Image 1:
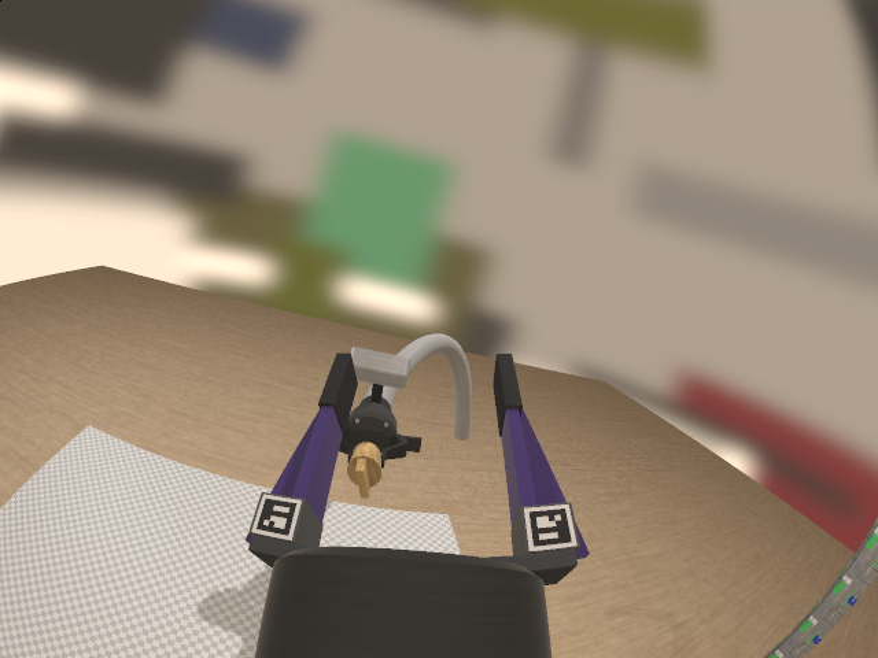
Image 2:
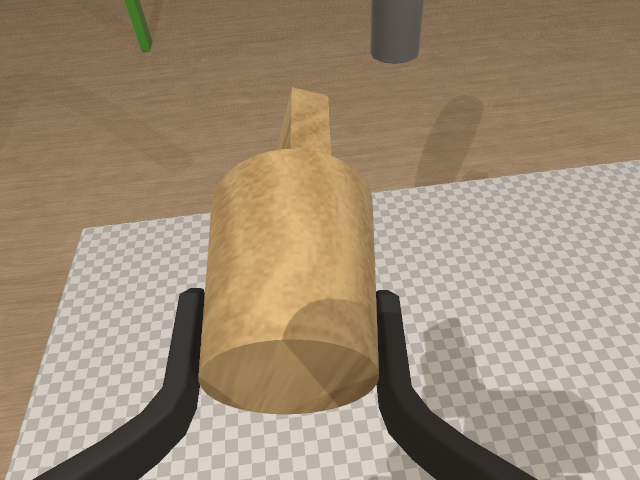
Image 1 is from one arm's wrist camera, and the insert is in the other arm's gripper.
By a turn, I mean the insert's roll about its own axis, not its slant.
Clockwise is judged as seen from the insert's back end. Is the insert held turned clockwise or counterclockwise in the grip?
Clockwise
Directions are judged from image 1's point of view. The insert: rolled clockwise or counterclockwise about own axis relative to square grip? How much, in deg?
Counterclockwise, 12 degrees
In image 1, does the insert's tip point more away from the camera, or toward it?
Toward
